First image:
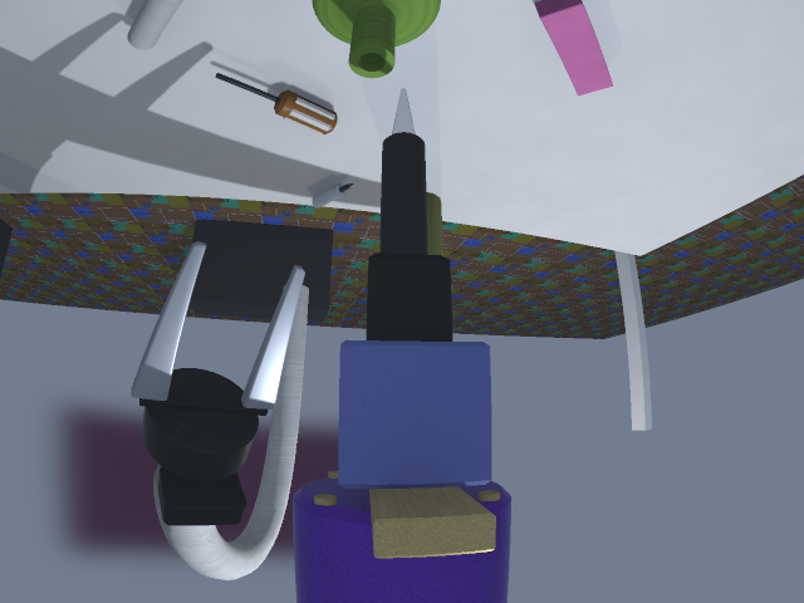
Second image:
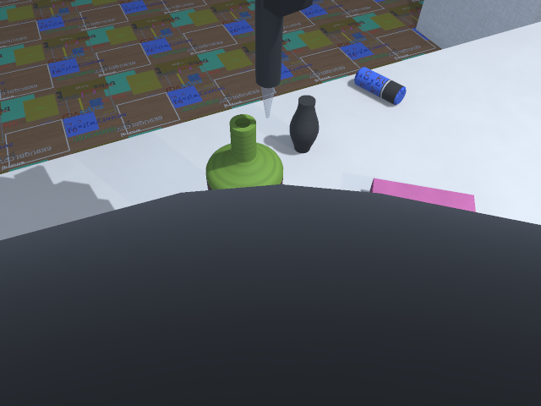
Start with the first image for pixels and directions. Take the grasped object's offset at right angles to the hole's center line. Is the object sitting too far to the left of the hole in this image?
No
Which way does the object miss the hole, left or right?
right
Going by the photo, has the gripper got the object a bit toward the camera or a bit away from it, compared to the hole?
A bit away from the camera, 9 mm.
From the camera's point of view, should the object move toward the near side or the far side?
Toward the near side.
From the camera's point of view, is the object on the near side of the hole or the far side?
The far side.
